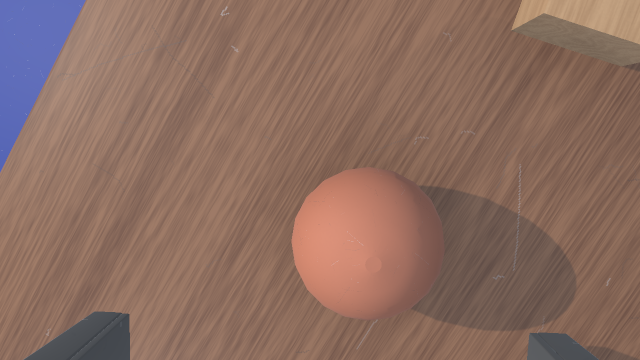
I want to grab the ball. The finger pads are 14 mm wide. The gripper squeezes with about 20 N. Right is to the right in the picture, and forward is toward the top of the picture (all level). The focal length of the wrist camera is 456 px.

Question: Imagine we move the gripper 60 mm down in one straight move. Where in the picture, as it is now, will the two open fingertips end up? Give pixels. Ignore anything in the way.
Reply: [203, 264] and [456, 275]

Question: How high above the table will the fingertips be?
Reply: 60 mm

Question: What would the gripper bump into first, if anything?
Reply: Nothing
